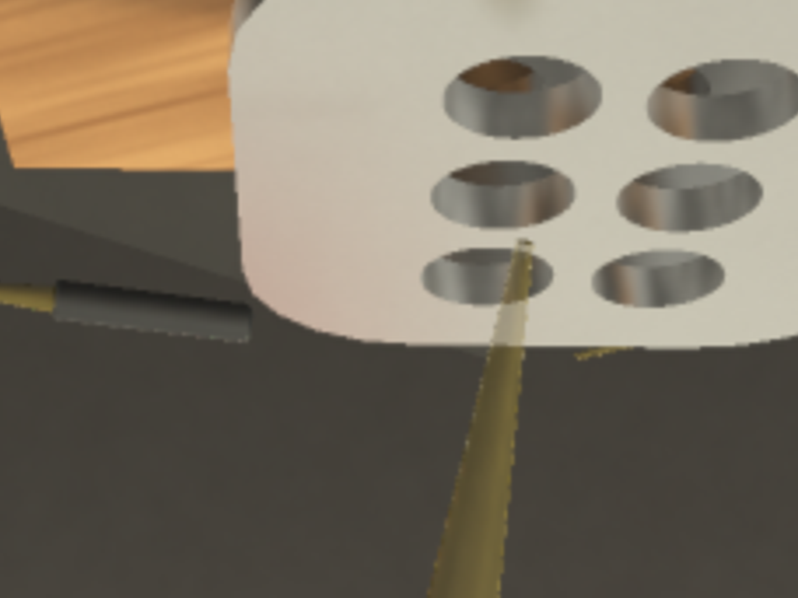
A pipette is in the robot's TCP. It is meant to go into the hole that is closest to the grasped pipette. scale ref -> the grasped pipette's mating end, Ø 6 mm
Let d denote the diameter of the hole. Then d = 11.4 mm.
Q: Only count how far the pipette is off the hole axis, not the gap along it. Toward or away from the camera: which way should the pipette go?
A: Toward the camera
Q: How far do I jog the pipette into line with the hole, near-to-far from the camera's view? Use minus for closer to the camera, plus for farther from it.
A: -3.3 mm
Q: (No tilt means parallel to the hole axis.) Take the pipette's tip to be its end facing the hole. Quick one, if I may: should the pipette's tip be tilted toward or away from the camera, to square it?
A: Away
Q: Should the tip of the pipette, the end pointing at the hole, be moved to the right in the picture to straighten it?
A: No
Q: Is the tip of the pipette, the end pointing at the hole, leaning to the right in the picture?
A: Yes
